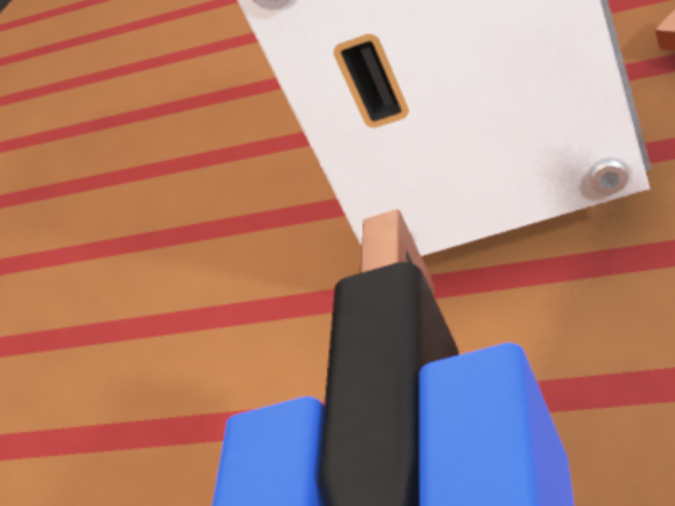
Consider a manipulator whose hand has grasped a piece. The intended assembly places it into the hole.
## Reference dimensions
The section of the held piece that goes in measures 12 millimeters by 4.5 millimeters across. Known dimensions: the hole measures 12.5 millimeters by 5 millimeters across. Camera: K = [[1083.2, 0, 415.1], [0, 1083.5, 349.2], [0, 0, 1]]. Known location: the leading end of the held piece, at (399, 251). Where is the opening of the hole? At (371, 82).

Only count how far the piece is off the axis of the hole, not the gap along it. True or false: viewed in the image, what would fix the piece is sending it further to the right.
False

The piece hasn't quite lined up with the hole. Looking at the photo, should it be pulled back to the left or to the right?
It should be pulled back to the left.

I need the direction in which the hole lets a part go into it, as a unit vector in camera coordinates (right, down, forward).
[0.00, -0.68, 0.73]

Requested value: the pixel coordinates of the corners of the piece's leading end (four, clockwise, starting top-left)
(362, 218), (399, 206), (434, 284), (399, 294)

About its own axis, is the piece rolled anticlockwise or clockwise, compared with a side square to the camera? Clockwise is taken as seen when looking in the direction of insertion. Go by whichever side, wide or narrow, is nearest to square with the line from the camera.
anticlockwise

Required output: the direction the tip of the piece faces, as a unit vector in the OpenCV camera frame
[0.00, -0.68, 0.73]

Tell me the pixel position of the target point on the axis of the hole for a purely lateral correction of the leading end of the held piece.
(362, 258)

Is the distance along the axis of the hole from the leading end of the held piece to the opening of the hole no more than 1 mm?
no

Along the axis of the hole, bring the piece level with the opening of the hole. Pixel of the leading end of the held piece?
(401, 76)

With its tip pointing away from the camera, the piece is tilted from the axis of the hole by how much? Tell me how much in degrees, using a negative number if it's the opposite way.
0

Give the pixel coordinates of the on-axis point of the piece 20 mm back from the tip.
(397, 370)

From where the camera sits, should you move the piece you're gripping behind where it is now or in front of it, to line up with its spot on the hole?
Behind

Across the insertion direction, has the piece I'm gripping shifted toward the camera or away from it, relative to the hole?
It has shifted toward the camera.

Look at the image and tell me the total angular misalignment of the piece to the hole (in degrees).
0
